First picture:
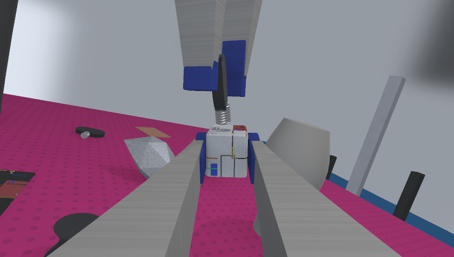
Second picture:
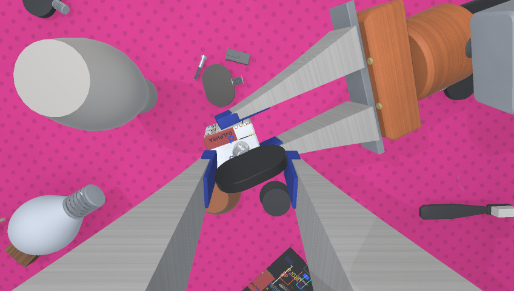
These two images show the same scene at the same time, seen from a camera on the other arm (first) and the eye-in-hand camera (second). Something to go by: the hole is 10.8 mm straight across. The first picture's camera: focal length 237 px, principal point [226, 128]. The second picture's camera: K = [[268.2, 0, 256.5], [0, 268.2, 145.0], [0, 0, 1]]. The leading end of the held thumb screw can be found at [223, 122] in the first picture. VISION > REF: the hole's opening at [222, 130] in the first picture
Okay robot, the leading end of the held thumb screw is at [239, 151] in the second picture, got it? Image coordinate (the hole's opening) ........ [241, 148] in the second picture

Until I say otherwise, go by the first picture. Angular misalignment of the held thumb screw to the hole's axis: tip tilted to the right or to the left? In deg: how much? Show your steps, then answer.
Tip at [223, 122]
30 mm back along its center line: [219, 74]
If it were straight, that would be at [224, 74]
The difference has a component of 4.2 px to the left
At about 1.65 px/mm, that's 4.2 / 1.65 = 2.5 mm
Its tail end leans asin(2.5 / 30) = 5° that way, so its tip points to the right
So: Right, 5°
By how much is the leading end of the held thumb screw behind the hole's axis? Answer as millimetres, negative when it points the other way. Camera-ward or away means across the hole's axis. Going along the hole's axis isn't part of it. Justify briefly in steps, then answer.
The first picture: tip at [223, 122], hole at [222, 130]
The second picture: tip at [239, 151], hole at [241, 148]
Let g be the gap along the axis, d the offset away from the first picture's camera, and s the offset to the right in the first picture
s ≈ 0.7 mm
In the first picture it looks 5.1 mm out along the axis: 0.98 g + 0.18 d = 5.1
In the second picture it looks -1.7 mm across the axis (right is positive): -0.97 d - 0.24 s = -1.7
Solving: g = 4.9 mm, d = 1.6 mm
So: 1.6
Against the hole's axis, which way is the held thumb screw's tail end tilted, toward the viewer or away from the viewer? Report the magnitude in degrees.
Toward, 11°
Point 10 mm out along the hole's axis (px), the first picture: [222, 114]
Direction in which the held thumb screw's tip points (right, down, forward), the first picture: [0.07, 0.93, 0.37]
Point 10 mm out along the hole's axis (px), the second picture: [242, 154]
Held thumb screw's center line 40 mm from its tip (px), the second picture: [259, 177]
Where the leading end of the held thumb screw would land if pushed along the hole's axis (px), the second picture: [238, 148]
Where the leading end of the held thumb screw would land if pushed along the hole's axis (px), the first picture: [223, 129]
